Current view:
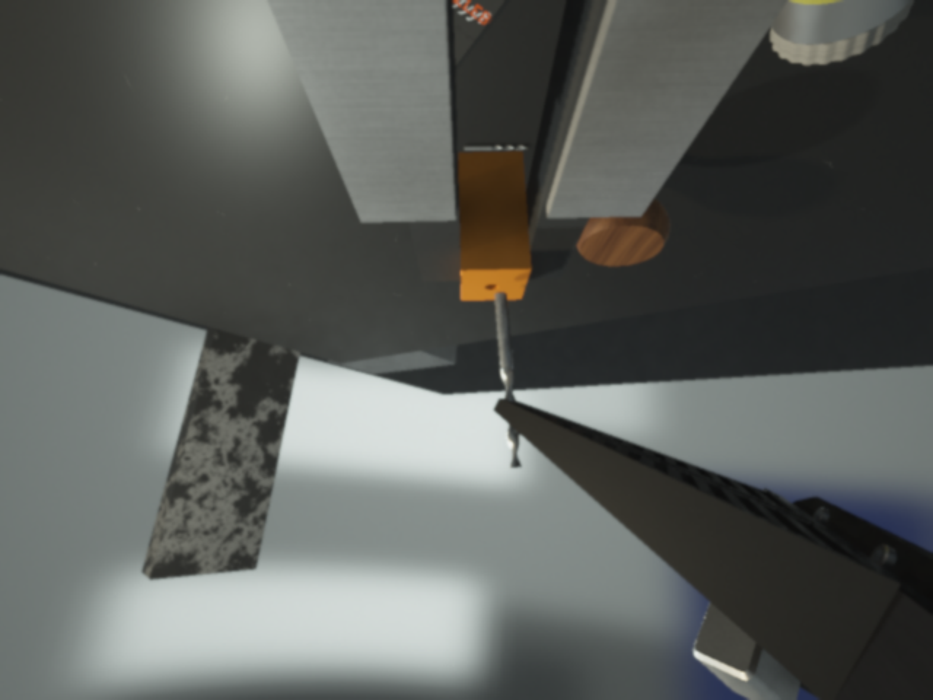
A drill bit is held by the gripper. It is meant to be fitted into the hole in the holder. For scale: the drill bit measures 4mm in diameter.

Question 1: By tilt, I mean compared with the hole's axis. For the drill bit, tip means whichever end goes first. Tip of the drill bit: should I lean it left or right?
Right.

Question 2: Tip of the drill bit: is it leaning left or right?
Left.

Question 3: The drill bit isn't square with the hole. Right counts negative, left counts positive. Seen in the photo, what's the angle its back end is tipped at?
-2°

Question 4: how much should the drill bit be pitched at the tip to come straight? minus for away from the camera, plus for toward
-6°

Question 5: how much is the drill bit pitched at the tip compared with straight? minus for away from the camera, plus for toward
+6°

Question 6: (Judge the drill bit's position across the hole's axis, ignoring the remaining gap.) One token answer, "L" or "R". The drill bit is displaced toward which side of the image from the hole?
R
